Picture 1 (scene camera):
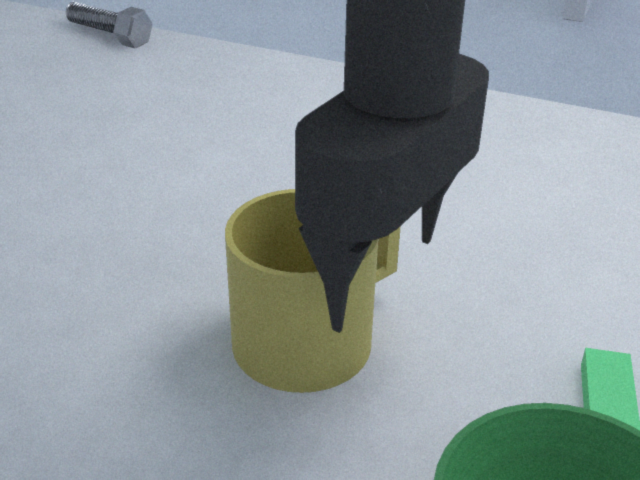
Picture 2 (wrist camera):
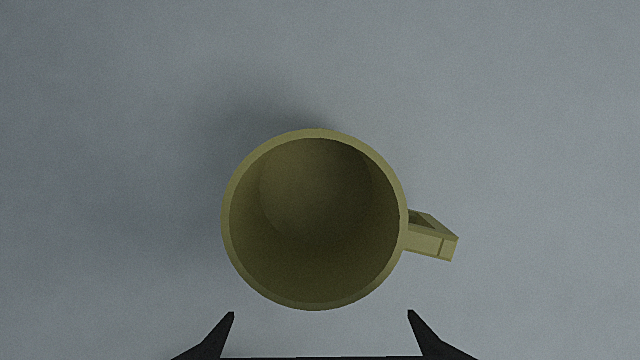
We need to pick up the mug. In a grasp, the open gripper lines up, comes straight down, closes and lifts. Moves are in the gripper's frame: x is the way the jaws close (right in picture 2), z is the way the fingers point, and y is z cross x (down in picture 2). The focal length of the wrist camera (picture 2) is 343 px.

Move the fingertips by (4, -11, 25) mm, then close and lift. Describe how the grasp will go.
It slips out as the fingers close.

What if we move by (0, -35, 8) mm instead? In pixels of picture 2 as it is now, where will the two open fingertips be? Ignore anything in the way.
(234, 236) and (405, 234)

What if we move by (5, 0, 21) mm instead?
(253, 293) and (407, 291)
